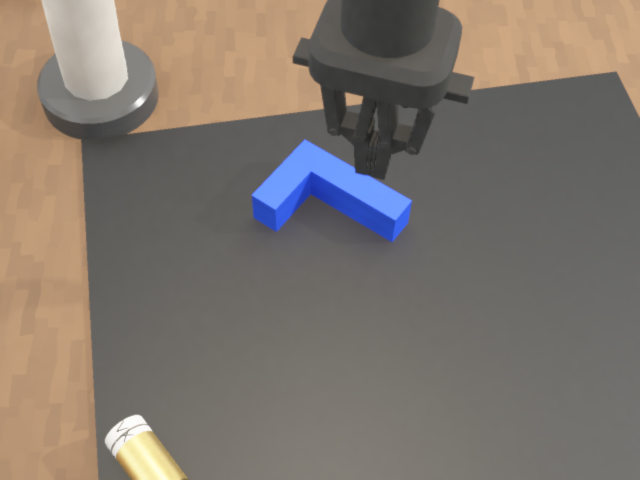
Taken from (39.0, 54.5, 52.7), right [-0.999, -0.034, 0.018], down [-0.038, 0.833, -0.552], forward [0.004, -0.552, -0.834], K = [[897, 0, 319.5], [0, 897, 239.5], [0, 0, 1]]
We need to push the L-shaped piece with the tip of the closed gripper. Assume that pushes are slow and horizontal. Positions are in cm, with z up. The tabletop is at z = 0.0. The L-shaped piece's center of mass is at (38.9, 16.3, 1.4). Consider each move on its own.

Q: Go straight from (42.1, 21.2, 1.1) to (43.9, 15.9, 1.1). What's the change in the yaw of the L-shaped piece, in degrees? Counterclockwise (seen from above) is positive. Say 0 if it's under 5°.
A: -33

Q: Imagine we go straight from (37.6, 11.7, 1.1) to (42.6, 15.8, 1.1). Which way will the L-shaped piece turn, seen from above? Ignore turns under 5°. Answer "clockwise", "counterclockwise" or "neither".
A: counterclockwise

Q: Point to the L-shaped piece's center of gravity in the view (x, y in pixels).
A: (327, 191)

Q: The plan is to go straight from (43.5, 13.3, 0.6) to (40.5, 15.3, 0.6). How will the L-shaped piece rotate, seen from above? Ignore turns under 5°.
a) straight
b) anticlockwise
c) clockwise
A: a

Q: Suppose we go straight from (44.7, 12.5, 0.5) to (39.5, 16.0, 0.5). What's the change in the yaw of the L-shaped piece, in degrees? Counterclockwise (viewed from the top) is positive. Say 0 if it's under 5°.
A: 0
